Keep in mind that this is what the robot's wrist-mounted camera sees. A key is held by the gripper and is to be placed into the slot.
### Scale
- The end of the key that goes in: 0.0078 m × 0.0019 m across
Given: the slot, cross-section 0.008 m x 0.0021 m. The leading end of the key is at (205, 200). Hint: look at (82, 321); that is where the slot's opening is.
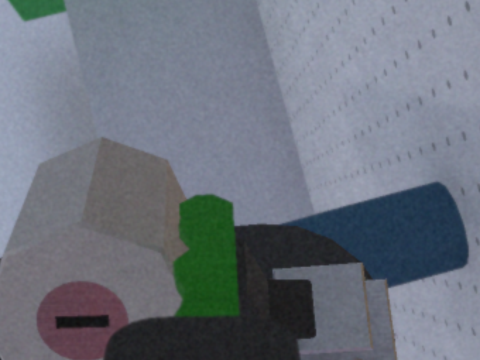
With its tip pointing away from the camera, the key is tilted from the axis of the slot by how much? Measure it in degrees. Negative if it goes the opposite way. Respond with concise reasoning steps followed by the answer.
If it were straight, the key would be seen about 25° from end-on
It's seen about 24° from end-on
Its rear end leans 25 - 24 = 1° toward the camera, so its tip points away from the camera
Answer: 1
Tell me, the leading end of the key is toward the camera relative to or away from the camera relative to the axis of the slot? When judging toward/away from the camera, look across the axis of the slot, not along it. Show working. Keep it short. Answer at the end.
Tip at (205, 200), slot at (82, 321)
Gap along the axis ≈ 1.0 mm
Pushed straight in, it lands at (204, 197)
Its miss has a component of 133.4 px toward the camera
Scale that way ≈ 6.1 px/mm
Offset = 133.4 / 6.1 = 21.9 mm
Answer: toward
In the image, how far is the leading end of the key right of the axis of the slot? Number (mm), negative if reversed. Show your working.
Tip at (205, 200), slot at (82, 321)
Gap along the axis ≈ 1.0 mm
Pushed straight in, it lands at (204, 197)
Its miss has a component of 110.8 px right
Scale that way ≈ 6.86 px/mm
Offset = 110.8 / 6.86 = 16.2 mm
Answer: 16.2
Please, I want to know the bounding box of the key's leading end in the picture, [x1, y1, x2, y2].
[196, 194, 213, 206]
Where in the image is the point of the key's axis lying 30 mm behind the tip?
(202, 312)
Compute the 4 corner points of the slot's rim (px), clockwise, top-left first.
(55, 316), (108, 314), (109, 326), (56, 328)
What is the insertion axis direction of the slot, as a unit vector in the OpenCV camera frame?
[-0.01, -0.34, 0.94]
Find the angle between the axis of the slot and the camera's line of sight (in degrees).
33°
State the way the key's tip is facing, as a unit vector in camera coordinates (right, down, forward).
[0.02, -0.32, 0.95]
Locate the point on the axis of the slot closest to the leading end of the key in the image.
(81, 325)
